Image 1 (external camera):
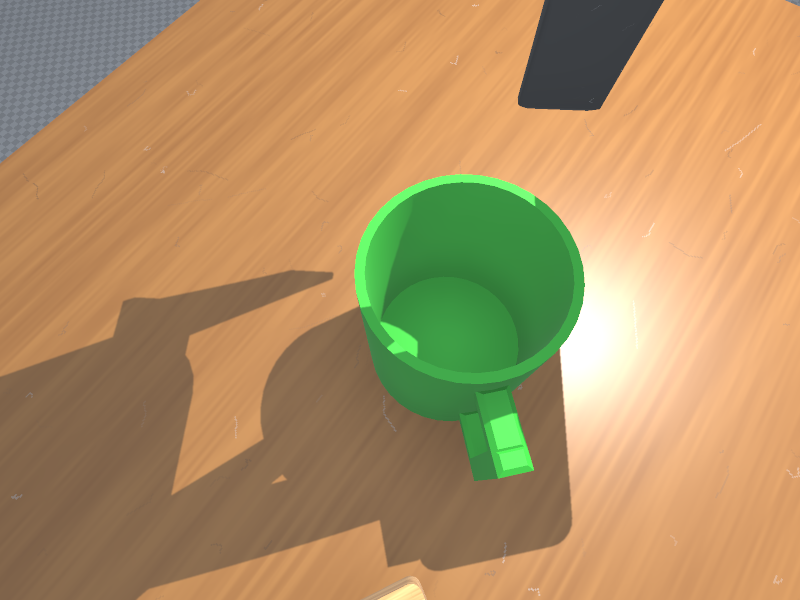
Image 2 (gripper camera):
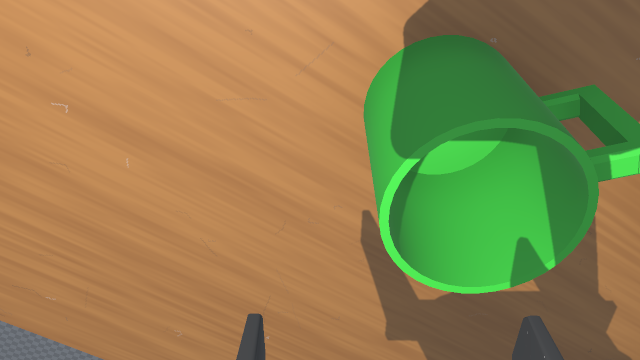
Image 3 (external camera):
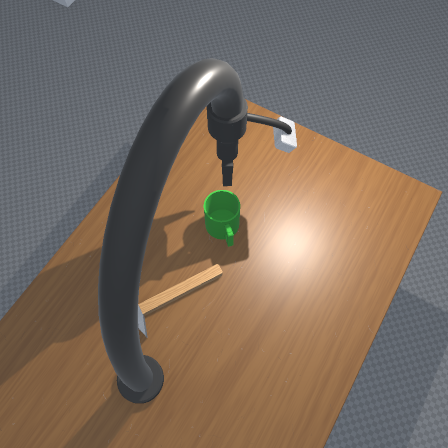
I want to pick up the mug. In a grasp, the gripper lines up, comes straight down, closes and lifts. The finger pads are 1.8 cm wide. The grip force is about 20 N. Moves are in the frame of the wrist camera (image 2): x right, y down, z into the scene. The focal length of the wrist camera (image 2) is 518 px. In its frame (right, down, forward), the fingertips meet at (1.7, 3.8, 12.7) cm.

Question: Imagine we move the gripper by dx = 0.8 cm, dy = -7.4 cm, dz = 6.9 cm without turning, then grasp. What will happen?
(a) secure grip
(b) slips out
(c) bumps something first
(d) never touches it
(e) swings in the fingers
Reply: c

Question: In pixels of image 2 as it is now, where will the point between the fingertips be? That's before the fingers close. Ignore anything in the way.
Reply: (387, 85)

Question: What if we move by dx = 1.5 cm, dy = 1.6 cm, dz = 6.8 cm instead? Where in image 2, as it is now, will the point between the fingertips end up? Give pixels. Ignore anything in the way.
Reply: (405, 325)

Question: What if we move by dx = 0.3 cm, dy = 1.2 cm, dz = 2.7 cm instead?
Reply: (387, 349)
